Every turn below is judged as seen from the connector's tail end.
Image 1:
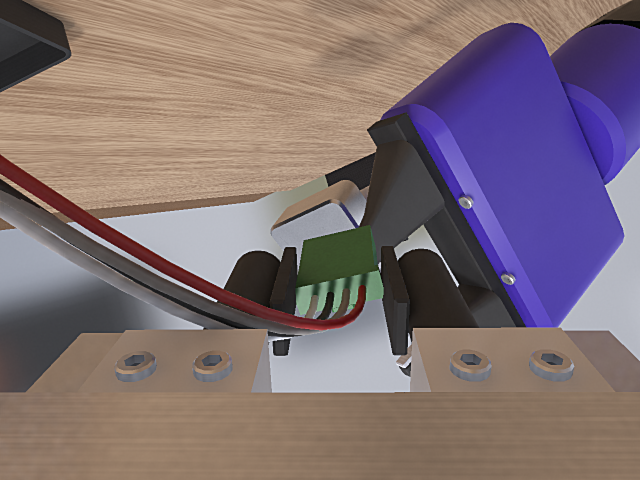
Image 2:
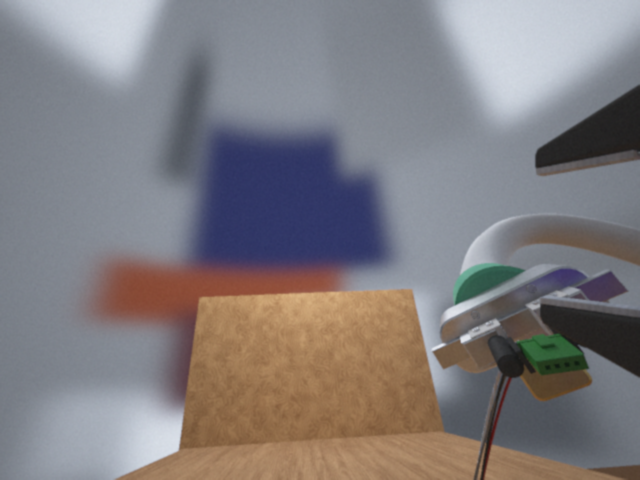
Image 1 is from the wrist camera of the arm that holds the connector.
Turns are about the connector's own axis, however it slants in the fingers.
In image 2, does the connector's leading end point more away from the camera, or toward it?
toward

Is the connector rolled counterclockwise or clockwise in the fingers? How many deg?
14 degrees counterclockwise
